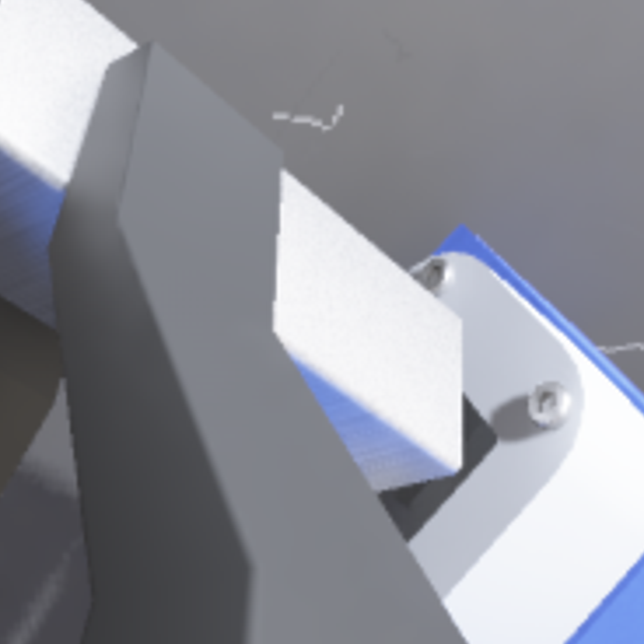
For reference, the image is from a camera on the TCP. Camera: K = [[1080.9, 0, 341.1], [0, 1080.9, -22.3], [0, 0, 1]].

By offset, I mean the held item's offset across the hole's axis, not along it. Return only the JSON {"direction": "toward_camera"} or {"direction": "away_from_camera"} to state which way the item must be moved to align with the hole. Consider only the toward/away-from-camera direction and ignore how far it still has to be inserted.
{"direction": "away_from_camera"}
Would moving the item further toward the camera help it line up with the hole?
No
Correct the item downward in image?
Yes
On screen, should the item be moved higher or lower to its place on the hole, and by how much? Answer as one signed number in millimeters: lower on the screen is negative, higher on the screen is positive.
-2.5 mm
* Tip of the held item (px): (394, 407)
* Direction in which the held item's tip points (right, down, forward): [0.61, 0.62, 0.49]
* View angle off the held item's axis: 44°
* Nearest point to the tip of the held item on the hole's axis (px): (357, 410)
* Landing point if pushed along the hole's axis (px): (446, 445)
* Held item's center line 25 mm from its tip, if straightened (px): (243, 296)
